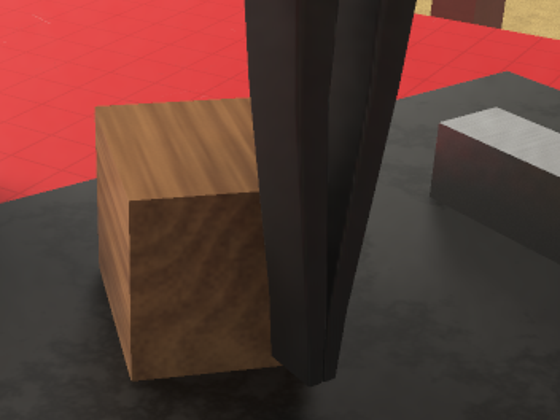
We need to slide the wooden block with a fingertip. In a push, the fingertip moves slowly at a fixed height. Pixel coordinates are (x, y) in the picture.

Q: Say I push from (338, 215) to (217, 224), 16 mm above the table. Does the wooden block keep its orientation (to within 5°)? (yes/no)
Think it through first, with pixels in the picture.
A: In the picture, it goes mostly left.
The center of mass is at (199, 230). Projected to the push's height, it's at (198, 265).
The push's line passes above the center of mass.
Pushing left, above the center of mass, turns it counterclockwise.
Answer: no
